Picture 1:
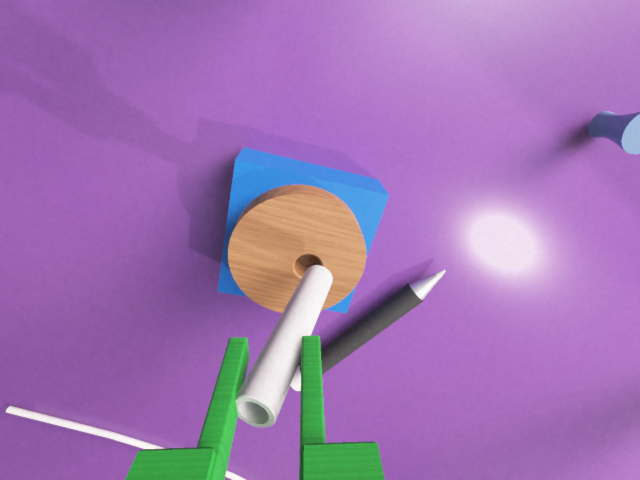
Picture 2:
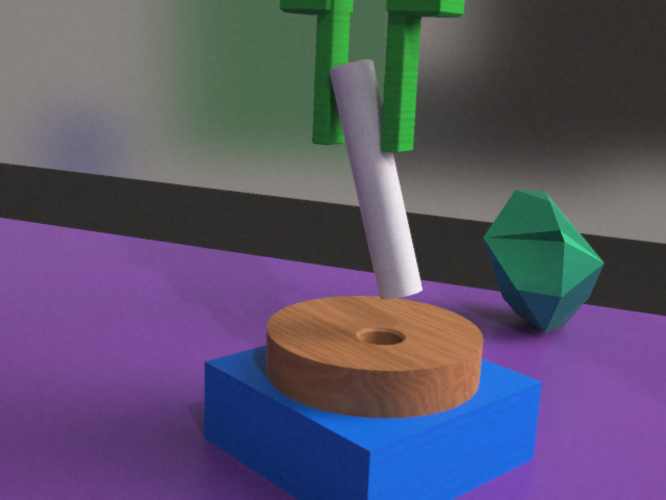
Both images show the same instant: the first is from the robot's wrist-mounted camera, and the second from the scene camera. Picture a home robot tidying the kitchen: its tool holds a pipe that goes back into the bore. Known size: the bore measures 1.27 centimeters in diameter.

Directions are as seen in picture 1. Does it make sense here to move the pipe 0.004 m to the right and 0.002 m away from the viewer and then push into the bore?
Not yet. That move goes the wrong way. Swing the pipe's tail end 18° to the right, pivoting on its tip. Shift the pipe 0.004 m to the left and 0.002 m away from the viewer. Then guide it straight in.

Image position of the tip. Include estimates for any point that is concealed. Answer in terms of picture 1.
[318, 277]

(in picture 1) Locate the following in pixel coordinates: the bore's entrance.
[307, 267]

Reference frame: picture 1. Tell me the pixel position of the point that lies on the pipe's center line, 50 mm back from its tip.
[275, 366]

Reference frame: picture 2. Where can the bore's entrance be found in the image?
[380, 336]

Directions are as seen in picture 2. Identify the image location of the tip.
[401, 294]

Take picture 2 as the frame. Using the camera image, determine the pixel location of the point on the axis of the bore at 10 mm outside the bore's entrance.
[382, 303]

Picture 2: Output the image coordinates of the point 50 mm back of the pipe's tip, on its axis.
[363, 121]

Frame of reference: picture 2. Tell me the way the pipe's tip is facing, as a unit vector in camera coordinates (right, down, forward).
[0.22, 0.97, 0.09]

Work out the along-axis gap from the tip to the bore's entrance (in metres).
0.013 m

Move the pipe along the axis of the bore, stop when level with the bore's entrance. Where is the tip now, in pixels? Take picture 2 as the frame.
[398, 337]

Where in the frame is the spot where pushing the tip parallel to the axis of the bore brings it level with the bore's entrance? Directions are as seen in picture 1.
[317, 262]

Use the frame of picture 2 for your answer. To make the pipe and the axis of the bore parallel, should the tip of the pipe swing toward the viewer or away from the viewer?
Away

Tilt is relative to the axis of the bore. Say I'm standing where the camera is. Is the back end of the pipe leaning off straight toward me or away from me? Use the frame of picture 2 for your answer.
Away

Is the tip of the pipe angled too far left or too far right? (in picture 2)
Too far right

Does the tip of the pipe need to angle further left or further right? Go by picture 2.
Further left
